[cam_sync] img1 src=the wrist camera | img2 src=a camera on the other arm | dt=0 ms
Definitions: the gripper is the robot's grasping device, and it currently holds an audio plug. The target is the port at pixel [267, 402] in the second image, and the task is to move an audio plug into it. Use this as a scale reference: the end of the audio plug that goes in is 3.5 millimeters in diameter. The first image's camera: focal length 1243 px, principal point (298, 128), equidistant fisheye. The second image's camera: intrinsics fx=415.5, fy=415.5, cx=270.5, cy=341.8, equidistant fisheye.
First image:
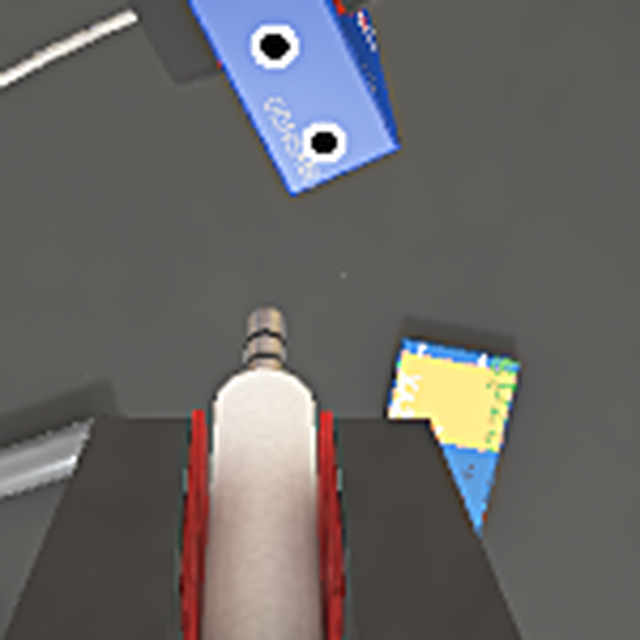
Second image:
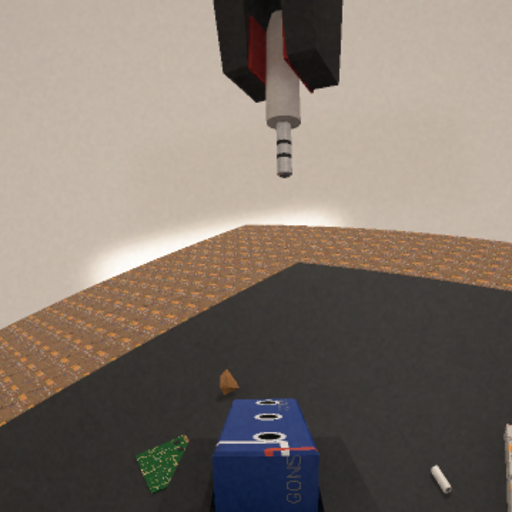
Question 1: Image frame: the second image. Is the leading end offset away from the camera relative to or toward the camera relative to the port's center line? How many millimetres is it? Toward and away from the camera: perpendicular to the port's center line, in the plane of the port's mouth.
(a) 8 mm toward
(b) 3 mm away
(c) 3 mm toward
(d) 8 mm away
a

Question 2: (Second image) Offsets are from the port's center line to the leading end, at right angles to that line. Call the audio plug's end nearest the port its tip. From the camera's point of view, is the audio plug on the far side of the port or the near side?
The near side

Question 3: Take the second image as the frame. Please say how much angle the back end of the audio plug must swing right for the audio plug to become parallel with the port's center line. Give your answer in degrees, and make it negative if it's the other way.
0

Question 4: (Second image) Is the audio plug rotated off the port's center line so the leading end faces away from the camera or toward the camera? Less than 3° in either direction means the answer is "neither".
neither
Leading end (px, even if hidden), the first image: (266, 321)
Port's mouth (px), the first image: (323, 142)
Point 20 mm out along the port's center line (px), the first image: (330, 210)
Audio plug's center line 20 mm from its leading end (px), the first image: (264, 454)
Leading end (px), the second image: (284, 176)
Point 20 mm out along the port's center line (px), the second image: (266, 320)
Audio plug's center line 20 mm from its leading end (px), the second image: (283, 102)
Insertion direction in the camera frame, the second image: [0.01, 1.00, 0.05]
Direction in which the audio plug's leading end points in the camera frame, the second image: [0.01, 1.00, 0.05]
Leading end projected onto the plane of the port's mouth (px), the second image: (287, 409)
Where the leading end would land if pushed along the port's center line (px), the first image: (267, 106)
